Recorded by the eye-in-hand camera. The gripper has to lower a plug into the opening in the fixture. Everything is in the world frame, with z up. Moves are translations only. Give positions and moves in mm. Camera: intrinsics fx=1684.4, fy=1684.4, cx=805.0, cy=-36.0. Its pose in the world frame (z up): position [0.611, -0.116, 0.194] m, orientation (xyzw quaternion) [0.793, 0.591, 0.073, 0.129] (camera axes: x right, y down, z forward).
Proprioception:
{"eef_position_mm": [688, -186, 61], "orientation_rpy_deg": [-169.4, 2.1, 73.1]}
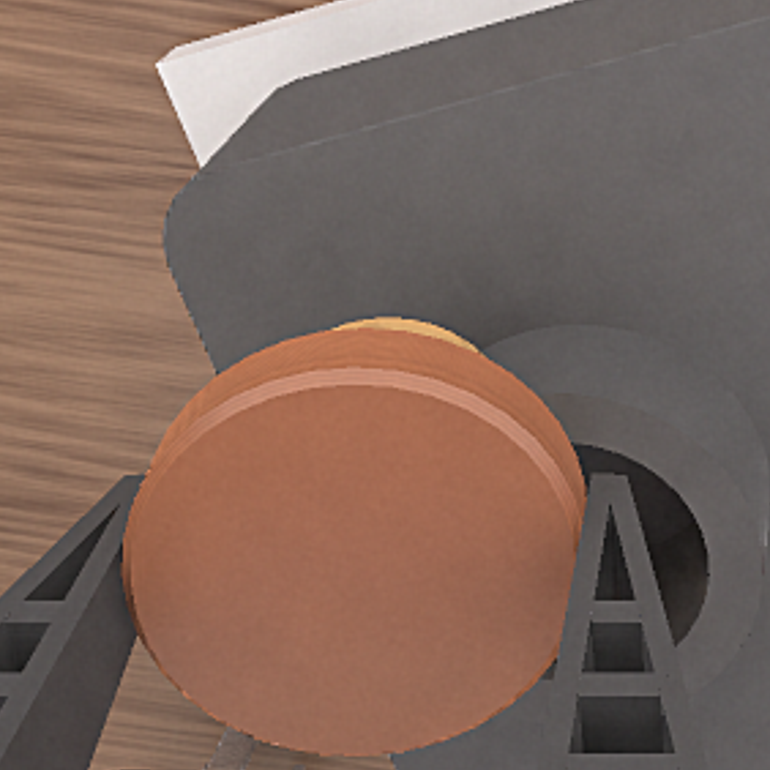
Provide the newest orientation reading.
[-169.4, 2.1, 73.1]

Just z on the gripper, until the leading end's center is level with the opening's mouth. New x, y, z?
[688, -186, 59]
